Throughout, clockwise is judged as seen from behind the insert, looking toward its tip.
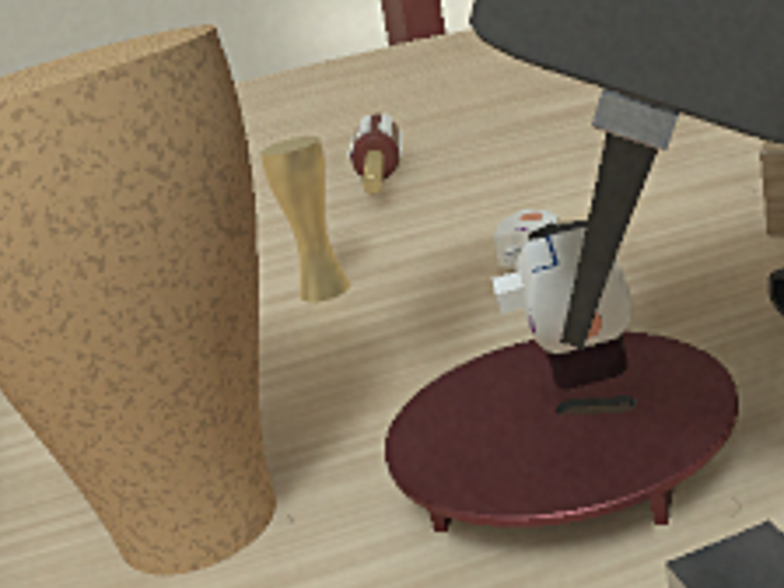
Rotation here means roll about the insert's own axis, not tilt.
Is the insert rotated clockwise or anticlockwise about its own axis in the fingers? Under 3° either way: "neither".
anticlockwise
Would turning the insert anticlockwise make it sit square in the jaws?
no
